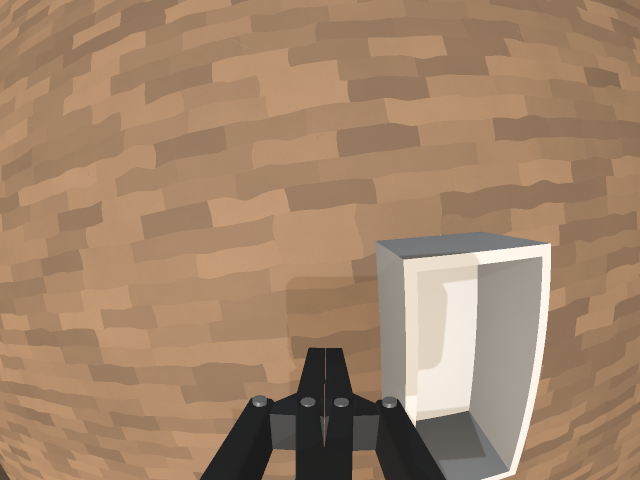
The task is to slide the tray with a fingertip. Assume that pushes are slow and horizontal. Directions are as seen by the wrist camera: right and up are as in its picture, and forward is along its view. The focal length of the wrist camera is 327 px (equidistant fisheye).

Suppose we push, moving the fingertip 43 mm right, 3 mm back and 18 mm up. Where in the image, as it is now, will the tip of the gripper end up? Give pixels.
(420, 324)

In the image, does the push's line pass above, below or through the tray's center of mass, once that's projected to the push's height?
Above it

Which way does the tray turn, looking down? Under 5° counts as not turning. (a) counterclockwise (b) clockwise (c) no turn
b

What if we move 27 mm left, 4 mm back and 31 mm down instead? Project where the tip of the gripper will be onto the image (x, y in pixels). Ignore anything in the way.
(268, 423)

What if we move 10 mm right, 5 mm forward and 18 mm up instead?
(347, 322)

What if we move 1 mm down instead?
(325, 363)

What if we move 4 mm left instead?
(317, 362)
